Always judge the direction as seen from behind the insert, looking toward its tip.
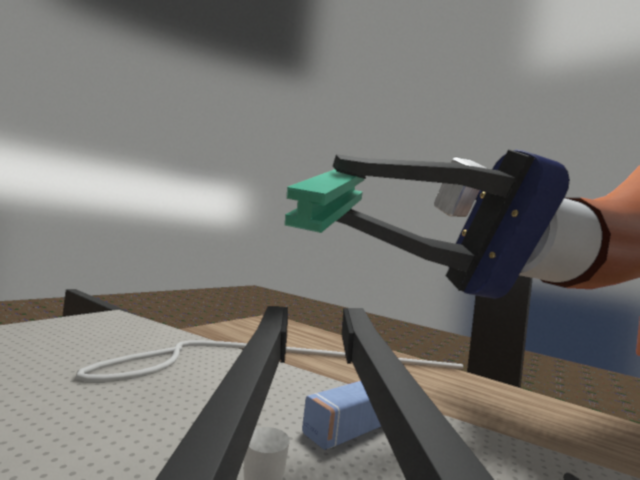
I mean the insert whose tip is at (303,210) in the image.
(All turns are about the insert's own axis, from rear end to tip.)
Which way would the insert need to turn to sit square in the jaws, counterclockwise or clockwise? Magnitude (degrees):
11.5° counterclockwise
